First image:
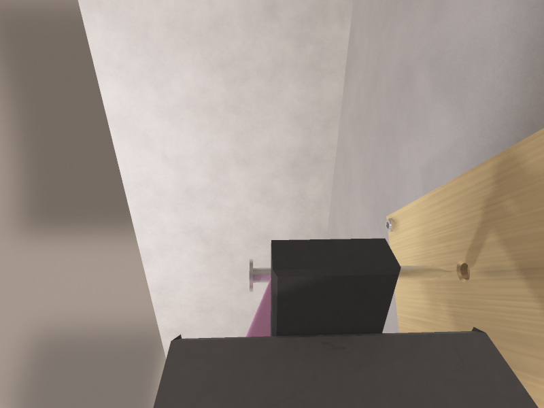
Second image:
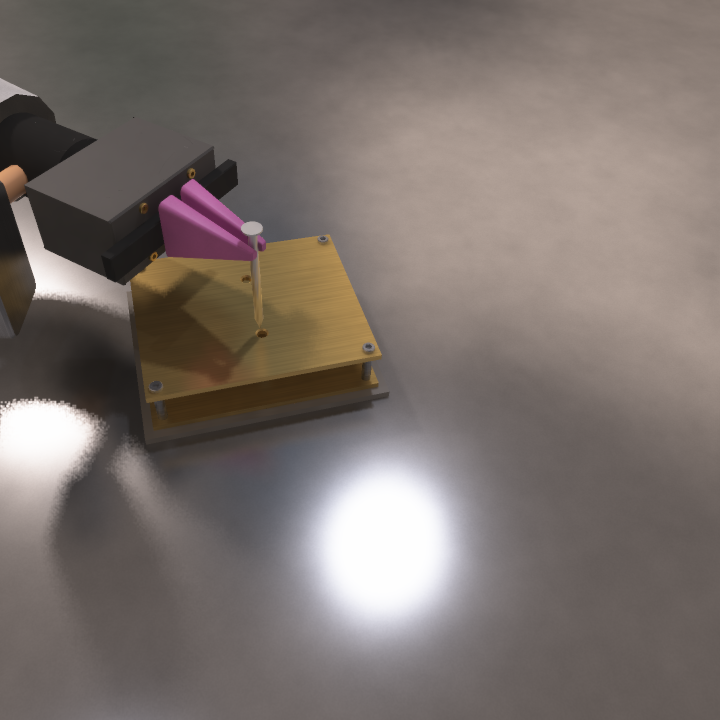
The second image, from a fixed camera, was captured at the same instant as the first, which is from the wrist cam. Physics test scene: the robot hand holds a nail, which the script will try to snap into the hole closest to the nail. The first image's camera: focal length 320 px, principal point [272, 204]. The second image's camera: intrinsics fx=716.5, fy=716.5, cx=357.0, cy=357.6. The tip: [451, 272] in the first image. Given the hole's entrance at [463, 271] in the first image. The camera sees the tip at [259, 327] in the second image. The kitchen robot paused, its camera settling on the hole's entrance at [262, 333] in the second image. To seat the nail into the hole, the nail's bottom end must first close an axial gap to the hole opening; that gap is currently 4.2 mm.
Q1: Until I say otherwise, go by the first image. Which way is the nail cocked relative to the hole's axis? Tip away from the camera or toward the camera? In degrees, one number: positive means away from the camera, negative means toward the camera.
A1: 1
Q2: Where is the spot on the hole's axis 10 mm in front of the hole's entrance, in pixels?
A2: [432, 271]
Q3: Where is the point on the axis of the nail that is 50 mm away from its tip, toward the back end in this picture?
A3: [292, 274]
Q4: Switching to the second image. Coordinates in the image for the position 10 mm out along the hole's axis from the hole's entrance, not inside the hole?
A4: [261, 319]
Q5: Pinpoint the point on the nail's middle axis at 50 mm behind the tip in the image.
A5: [253, 251]
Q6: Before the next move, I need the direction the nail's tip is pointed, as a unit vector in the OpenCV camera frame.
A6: [-0.04, 0.67, 0.74]
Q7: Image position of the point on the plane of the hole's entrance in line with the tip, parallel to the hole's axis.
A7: [260, 333]
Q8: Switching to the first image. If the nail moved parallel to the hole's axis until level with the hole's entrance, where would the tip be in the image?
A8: [464, 271]
